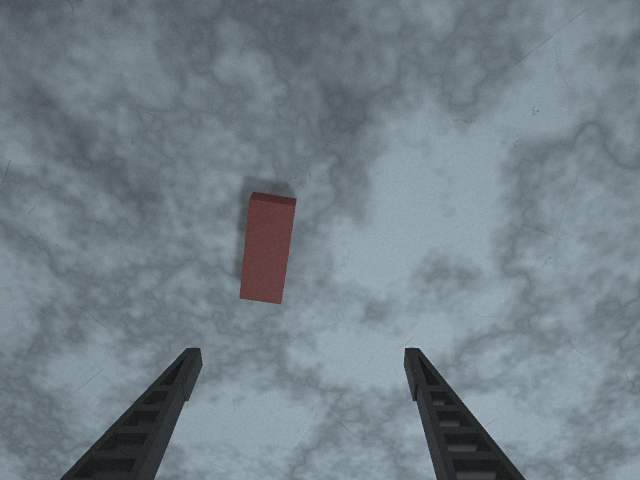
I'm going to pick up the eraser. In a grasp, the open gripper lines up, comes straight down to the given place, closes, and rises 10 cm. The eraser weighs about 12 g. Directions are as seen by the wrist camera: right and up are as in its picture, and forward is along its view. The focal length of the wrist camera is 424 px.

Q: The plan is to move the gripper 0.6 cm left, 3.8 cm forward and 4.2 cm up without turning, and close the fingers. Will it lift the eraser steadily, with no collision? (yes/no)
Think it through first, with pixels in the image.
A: Open fingertips: (210, 255) and (377, 255)
Their height above the table: 0.9 cm
Way in: clear.
The fingers overlap it by 0.3 cm from their tips.
Width at the pads: 2.2 cm
Once gripped, the pads press on it head-on.
Weight: about 12 g
Center of mass: (267, 249), 0.2 cm horizontally from the middle of where it's gripped
The pads can hold that.
Answer: yes
